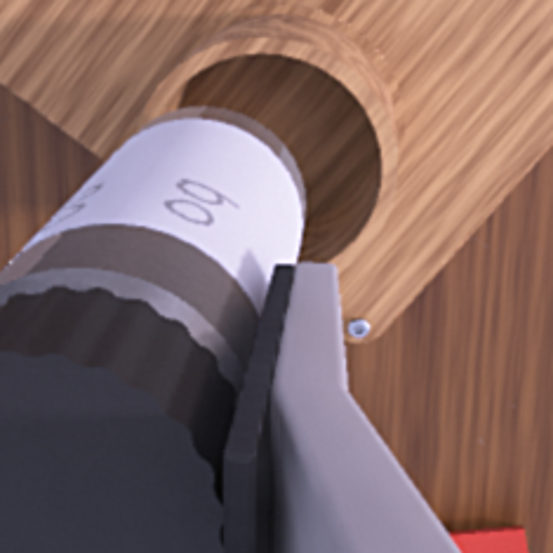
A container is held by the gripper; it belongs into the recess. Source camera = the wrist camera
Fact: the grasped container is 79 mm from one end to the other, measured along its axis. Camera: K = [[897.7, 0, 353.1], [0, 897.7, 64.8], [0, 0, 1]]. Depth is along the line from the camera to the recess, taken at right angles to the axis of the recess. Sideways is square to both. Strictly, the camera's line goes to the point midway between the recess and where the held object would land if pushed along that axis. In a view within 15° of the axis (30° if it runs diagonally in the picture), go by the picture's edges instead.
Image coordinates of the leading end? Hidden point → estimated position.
[208, 198]
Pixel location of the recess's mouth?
[265, 168]
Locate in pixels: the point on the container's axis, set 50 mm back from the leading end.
[130, 347]
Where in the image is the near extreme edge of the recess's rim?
[314, 64]
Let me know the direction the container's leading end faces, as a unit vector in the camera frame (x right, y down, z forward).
[0.02, -0.20, 0.98]
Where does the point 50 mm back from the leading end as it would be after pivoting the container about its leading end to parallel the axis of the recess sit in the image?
[128, 347]
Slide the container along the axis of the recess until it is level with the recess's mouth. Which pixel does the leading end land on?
[219, 178]
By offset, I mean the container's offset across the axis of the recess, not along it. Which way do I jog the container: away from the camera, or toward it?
toward
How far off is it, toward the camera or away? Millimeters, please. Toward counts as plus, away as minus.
-5.3 mm
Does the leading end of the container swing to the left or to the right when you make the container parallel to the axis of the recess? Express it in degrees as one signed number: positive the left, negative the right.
0
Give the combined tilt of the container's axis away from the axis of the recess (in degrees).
0°
